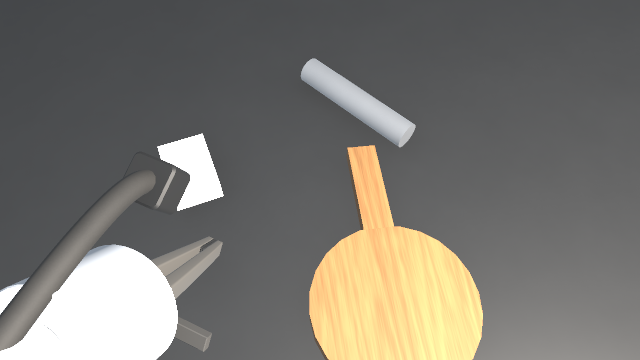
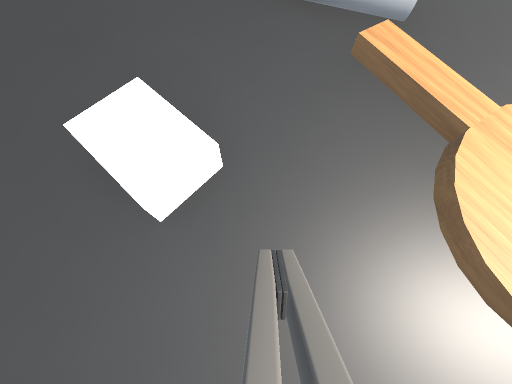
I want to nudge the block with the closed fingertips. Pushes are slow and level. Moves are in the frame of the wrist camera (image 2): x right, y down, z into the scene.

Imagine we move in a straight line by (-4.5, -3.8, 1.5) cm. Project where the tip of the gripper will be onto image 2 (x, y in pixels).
(173, 169)

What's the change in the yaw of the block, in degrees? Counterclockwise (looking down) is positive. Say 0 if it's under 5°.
0
